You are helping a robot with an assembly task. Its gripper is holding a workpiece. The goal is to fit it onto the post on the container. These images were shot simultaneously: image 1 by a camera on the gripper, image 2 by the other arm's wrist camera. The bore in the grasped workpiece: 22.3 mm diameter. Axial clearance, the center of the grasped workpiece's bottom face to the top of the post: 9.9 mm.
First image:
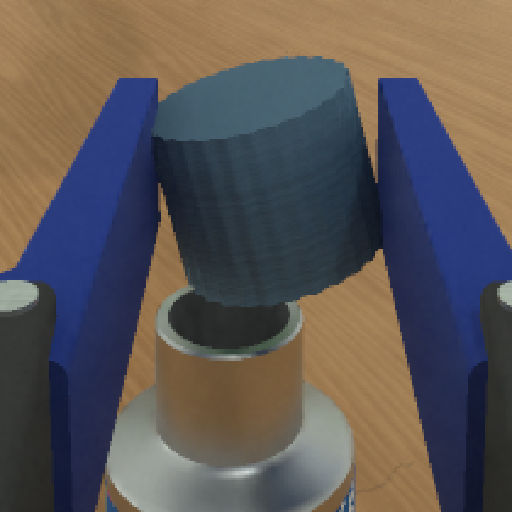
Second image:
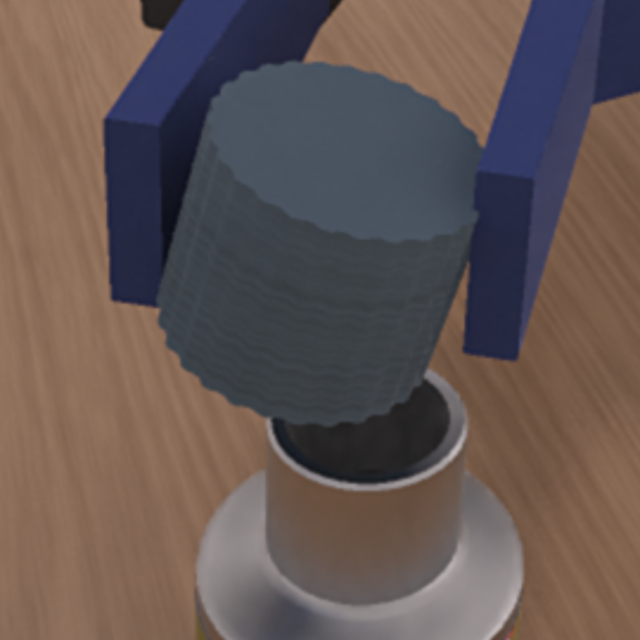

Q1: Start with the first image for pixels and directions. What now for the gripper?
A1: Tilt the workpiece's back end 14° right, pivoting on its lower end. Move the workpiece 8 mm left. Then push it straight on.
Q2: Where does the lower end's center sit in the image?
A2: (286, 248)
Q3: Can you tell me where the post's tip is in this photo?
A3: (229, 313)
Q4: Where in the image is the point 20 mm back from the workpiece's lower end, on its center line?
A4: (250, 111)
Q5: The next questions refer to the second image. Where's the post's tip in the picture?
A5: (368, 415)
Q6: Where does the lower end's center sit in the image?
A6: (296, 322)
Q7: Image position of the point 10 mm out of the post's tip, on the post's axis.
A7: (371, 337)
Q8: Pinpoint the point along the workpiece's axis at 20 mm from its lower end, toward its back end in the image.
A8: (348, 164)
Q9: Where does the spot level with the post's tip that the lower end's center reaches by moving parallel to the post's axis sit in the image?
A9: (294, 400)
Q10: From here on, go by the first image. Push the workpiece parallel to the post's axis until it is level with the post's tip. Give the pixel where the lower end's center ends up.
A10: (286, 316)
